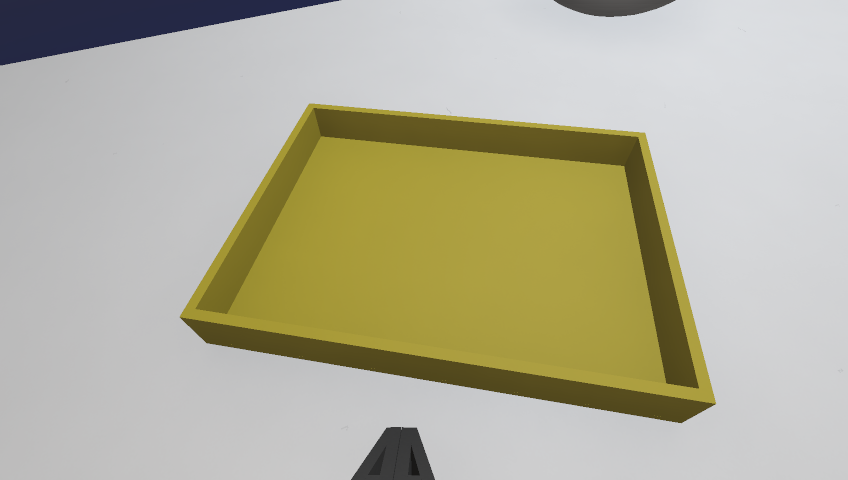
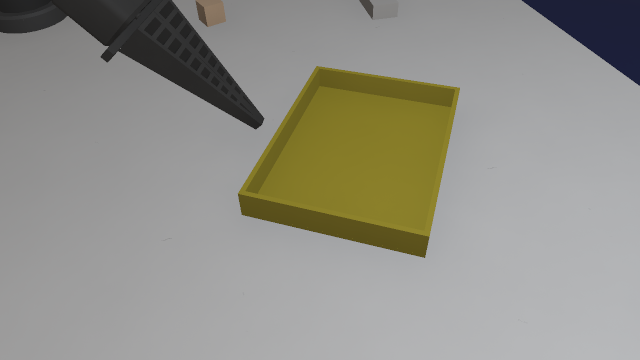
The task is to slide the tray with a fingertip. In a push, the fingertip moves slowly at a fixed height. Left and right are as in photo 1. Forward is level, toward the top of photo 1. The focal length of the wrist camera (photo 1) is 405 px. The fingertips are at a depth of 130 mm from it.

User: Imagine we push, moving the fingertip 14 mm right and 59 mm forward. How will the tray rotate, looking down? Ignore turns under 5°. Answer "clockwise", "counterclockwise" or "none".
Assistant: none
